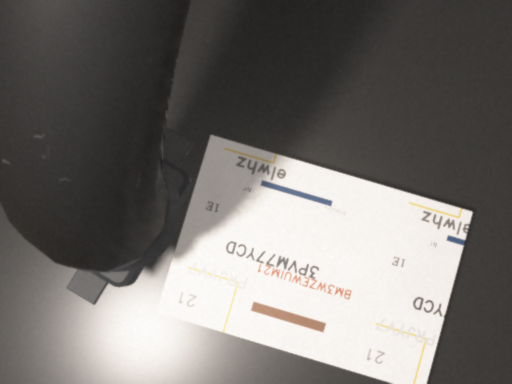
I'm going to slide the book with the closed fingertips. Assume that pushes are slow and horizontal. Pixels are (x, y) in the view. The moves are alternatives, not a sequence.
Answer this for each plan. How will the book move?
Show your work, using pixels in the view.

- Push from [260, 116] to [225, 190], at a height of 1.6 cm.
Center of mass: [314, 261]
Looking along the push, its line passes 8.8 cm right of the center of mass.
Pushing on the right turns it counterclockwise.
Answer: It slides, and turns counterclockwise by about 20° (seen from above).

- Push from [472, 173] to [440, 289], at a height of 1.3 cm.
Center of mass: [314, 261]
Looking along the push, its line passes 10.2 cm left of the center of mass.
Pushing on the left turns it clockwise.
Answer: It slides, and turns clockwise by about 25° (seen from above).

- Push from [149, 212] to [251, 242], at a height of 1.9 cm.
Center of mass: [314, 261]
The line of the push goes through the center of mass.
That leaves almost no lever to turn it.
Answer: It slides along with almost no turn.

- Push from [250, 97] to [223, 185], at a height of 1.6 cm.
Center of mass: [314, 261]
Looking along the push, its line passes 8.6 cm right of the center of mass.
Pushing on the right turns it counterclockwise.
Answer: It slides, and turns counterclockwise by about 15° (seen from above).

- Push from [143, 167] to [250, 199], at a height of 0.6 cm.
Center of mass: [314, 261]
Looking along the push, its line passes 3.4 cm left of the center of mass.
Pushing on the left turns it clockwise.
Answer: It slides, and turns clockwise by about 10° (seen from above).
